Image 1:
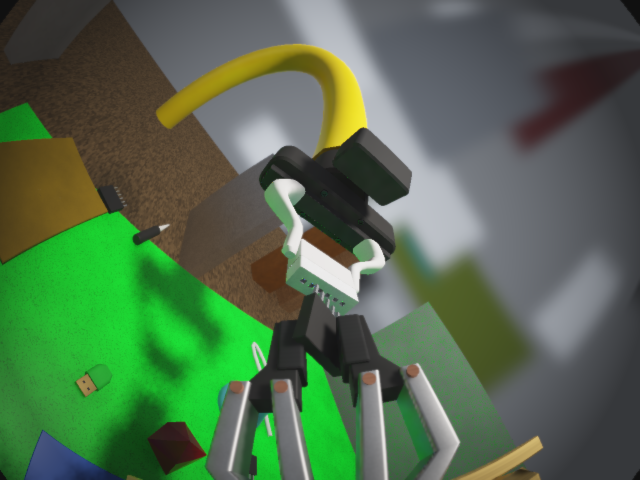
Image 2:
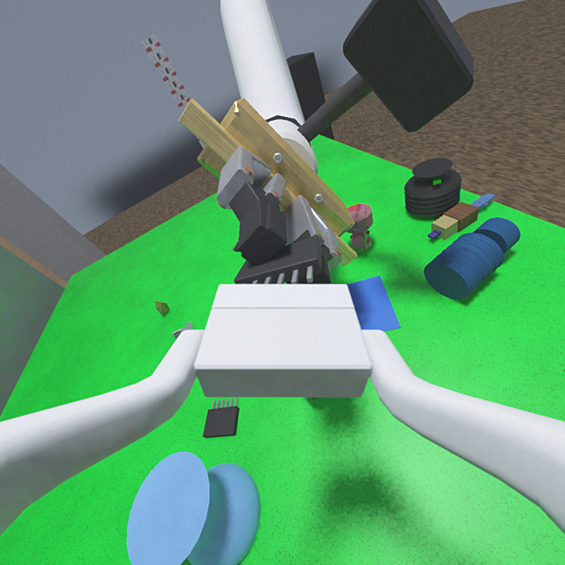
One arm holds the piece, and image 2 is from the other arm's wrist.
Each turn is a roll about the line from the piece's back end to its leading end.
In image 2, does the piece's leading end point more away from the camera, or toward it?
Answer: toward
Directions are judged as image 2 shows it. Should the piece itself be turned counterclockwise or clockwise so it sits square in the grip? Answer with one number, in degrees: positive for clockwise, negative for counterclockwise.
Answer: -27.6
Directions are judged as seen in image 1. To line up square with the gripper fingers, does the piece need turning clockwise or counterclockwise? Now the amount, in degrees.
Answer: clockwise, 27.6°
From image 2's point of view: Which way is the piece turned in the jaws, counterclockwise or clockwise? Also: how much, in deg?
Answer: clockwise, 27.6°
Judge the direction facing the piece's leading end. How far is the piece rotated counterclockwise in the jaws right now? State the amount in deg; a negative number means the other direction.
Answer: -27.6
